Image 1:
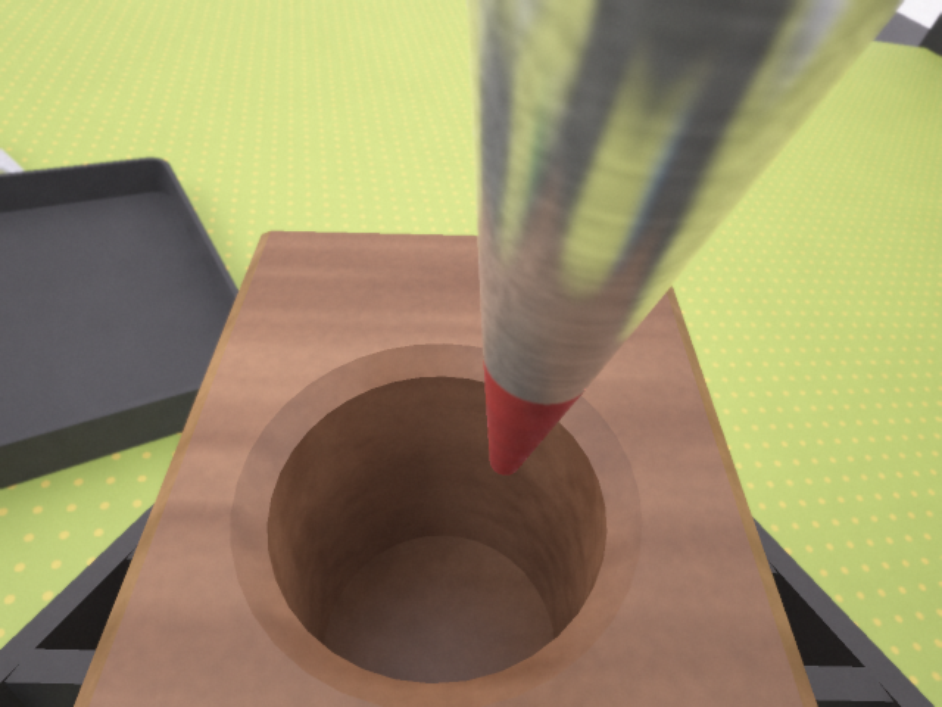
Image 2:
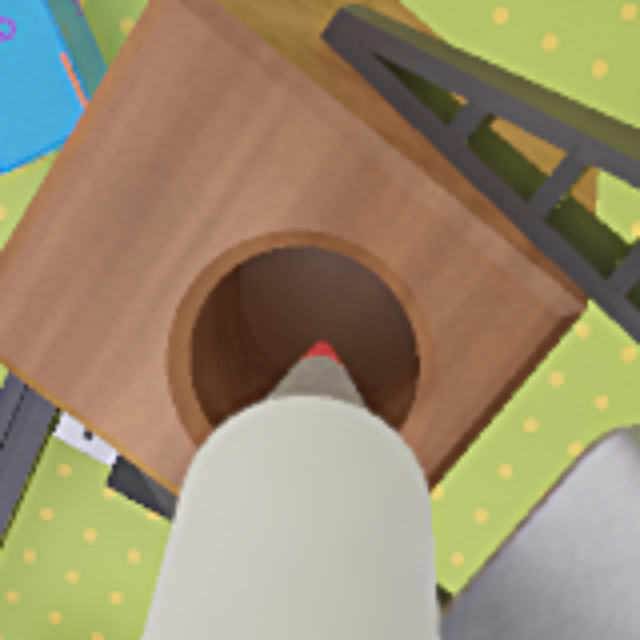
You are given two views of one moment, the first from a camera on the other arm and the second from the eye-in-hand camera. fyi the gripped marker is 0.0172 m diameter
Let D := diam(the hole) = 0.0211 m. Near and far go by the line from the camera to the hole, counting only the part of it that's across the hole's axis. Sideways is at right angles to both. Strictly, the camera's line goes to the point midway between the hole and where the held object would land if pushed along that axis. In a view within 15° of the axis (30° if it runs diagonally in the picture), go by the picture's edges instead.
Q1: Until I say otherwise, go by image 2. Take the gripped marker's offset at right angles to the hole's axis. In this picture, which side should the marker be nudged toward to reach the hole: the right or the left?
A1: It should be nudged toward the left.
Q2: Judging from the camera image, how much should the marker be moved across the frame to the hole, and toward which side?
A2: 0.9 mm toward the left
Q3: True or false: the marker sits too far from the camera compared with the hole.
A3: False
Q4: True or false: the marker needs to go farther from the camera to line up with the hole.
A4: True
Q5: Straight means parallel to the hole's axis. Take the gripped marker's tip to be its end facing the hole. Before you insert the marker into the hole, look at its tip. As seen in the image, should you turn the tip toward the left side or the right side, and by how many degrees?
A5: The right side, 6 degrees
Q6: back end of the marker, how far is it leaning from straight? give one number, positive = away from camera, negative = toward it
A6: -4°
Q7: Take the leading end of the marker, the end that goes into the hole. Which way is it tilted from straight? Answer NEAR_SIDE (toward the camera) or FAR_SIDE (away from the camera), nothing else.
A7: FAR_SIDE
